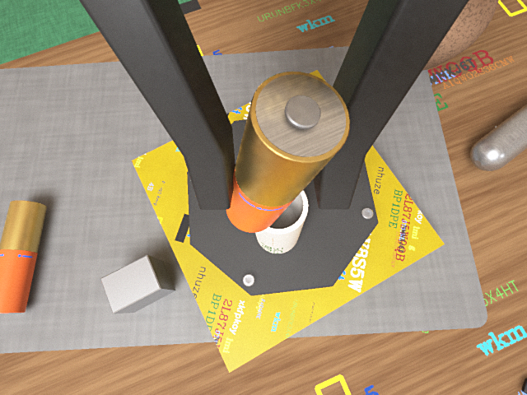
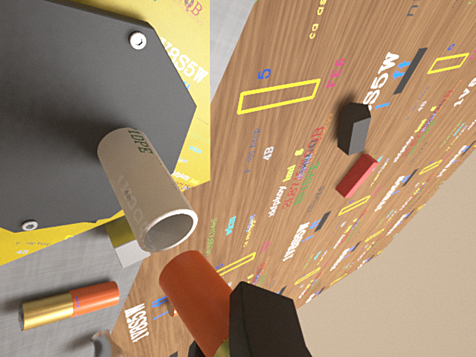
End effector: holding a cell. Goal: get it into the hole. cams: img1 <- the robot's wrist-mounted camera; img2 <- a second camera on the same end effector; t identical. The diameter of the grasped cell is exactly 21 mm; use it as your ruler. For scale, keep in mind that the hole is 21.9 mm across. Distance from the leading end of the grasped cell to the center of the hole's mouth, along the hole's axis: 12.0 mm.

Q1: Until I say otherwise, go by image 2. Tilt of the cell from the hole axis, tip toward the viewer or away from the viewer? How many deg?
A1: away, 9 degrees
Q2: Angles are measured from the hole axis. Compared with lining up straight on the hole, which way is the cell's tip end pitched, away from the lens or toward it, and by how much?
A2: Away from the lens, 9°
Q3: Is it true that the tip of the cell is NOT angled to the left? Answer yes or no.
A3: no
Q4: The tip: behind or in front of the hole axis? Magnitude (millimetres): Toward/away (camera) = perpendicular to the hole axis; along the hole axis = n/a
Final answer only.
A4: behind, 11.3 mm
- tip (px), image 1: (252, 207)
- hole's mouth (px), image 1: (278, 204)
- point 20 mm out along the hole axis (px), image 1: (279, 189)
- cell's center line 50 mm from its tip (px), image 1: (279, 155)
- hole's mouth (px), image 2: (169, 232)
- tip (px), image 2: (181, 269)
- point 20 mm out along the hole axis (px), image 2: (191, 271)
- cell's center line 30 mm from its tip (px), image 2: (223, 326)
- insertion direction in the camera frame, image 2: [-0.53, -0.65, 0.54]
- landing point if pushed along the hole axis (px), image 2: (169, 247)
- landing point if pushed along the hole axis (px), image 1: (253, 214)
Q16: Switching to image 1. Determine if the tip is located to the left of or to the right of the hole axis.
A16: left
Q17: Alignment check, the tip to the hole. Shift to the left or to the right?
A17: right
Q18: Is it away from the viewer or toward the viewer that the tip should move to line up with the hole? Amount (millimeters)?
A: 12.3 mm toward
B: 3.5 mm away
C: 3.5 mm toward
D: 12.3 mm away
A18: B
